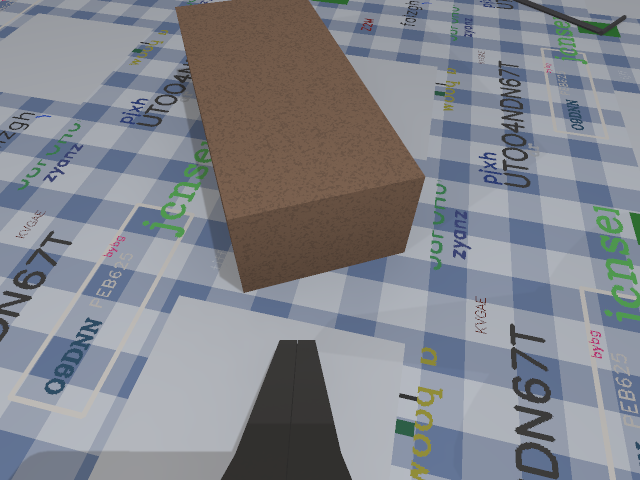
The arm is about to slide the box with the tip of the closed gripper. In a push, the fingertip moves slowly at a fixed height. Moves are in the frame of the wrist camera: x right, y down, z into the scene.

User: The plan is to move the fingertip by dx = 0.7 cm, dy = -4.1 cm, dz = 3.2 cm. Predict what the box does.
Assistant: It slides, and turns counterclockwise by about 5° (seen from above).
